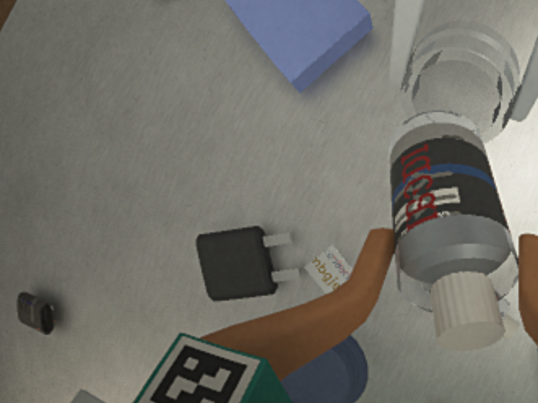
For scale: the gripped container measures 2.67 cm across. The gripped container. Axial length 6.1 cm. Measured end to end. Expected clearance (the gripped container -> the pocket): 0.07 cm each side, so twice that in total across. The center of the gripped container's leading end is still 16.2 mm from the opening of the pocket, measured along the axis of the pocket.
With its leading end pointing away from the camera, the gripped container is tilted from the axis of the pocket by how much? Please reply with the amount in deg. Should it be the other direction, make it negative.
-1.9
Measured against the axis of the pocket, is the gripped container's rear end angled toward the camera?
No
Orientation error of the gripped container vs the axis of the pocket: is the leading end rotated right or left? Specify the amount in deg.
17.5° left
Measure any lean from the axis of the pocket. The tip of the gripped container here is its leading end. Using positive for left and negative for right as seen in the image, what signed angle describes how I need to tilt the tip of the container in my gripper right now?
-17.5°
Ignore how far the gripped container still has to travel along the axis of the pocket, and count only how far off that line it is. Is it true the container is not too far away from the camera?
No
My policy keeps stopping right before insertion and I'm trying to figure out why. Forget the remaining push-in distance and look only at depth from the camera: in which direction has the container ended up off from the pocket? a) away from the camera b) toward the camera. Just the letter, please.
a
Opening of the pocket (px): (455, 101)
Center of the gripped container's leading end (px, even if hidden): (435, 144)
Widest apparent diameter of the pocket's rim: 89 px
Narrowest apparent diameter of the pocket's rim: 78 px
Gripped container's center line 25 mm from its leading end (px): (446, 207)
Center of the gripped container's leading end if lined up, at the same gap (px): (446, 128)
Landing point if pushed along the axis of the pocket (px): (445, 116)
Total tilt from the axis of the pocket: 17.6°
